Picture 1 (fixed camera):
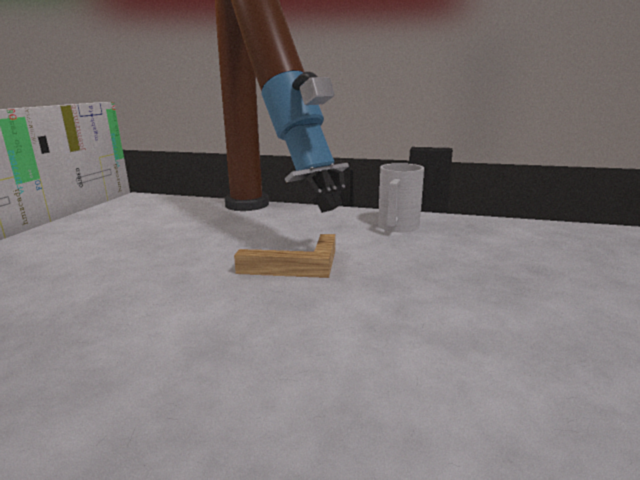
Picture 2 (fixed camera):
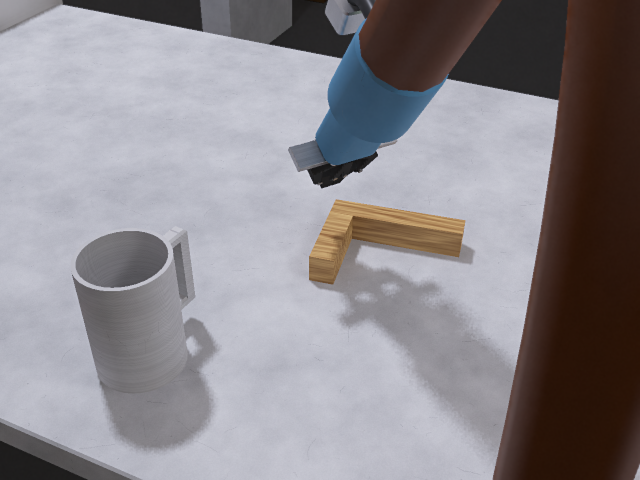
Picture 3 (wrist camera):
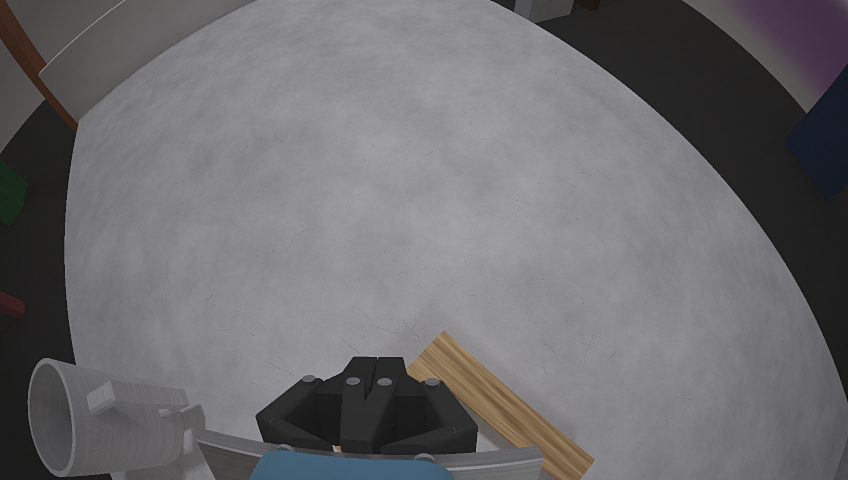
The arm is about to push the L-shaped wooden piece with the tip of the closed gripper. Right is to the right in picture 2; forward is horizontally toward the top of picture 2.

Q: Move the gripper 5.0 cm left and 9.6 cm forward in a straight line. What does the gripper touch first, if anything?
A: Nothing
